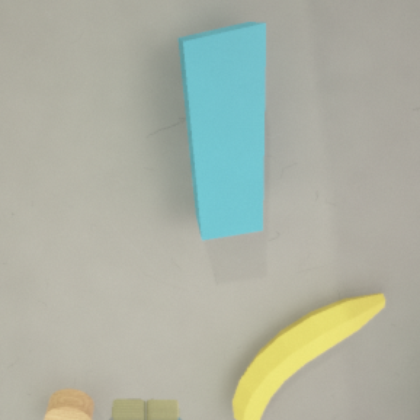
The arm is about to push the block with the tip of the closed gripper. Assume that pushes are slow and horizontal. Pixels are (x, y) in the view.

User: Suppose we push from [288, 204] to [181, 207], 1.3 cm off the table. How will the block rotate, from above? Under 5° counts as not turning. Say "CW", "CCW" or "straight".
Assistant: CW
